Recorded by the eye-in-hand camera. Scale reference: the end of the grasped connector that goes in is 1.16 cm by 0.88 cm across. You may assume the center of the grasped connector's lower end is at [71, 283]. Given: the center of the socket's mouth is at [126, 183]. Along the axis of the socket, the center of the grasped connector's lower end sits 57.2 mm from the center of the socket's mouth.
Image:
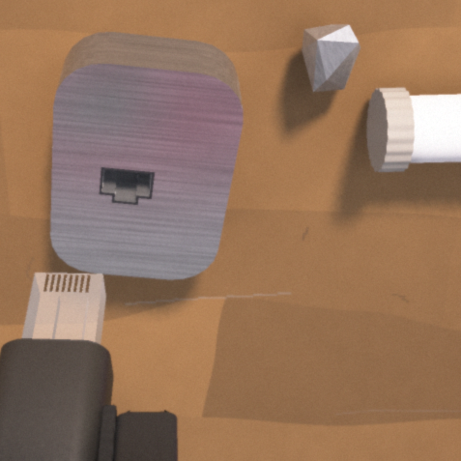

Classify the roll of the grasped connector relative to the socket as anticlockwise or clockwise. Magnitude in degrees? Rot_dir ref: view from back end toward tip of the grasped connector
Anticlockwise, 7°

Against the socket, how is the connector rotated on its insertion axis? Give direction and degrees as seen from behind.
Anticlockwise 7°

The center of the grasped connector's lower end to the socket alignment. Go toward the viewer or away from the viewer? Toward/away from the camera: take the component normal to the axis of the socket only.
Away

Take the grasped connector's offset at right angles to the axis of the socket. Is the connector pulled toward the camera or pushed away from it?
pulled

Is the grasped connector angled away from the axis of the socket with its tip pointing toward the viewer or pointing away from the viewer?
Toward

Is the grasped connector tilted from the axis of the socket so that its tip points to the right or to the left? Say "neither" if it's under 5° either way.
neither
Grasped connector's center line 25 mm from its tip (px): [49, 420]
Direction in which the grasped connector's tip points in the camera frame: [0.03, -0.75, 0.66]
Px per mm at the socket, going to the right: 4.0
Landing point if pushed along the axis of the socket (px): [98, 117]
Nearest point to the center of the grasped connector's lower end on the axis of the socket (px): [110, 358]
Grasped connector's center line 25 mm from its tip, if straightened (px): [51, 401]
